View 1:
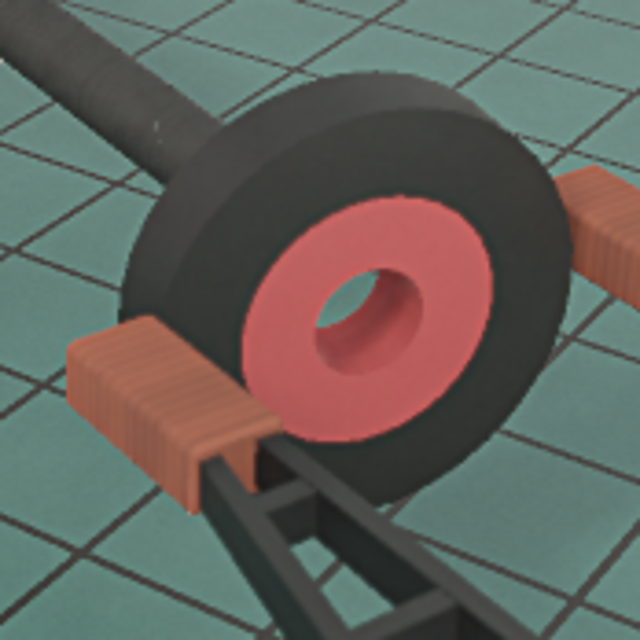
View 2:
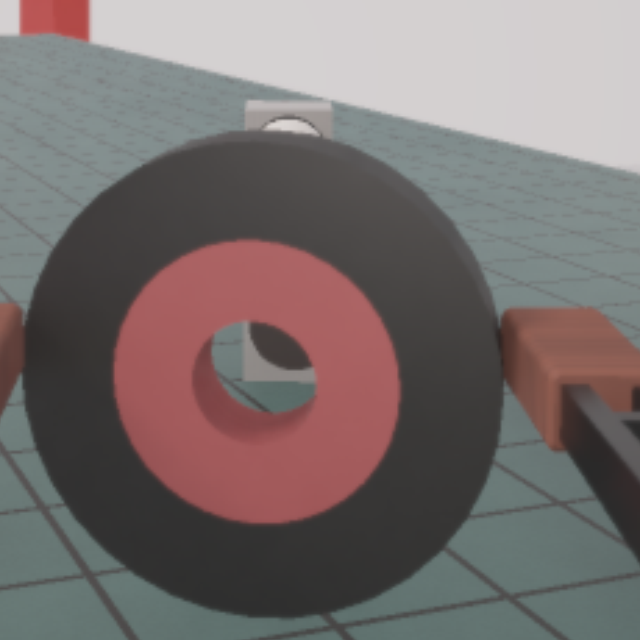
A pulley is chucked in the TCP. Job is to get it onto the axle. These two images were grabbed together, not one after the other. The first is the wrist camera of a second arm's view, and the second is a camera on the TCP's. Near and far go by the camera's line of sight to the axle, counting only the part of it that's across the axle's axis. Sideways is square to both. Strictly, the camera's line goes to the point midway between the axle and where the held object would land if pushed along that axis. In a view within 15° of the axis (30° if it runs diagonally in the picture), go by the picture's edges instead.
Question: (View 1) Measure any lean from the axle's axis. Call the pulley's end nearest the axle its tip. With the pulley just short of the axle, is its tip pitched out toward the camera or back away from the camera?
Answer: Back away from the camera
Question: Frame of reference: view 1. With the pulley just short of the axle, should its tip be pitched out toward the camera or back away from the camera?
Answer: Out toward the camera
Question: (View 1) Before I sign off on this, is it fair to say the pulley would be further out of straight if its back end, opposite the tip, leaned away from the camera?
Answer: No
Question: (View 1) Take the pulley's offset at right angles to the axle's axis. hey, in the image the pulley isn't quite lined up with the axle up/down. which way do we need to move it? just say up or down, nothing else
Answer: up
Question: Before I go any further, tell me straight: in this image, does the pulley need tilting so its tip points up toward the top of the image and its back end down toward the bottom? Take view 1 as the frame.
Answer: No
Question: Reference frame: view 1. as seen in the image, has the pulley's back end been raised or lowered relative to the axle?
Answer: it's been lowered.
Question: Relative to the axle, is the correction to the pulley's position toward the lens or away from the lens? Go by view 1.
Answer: Away from the lens
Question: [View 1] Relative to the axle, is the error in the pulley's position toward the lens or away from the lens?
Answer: Toward the lens
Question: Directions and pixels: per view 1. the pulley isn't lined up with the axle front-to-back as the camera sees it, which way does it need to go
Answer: back, away from the camera
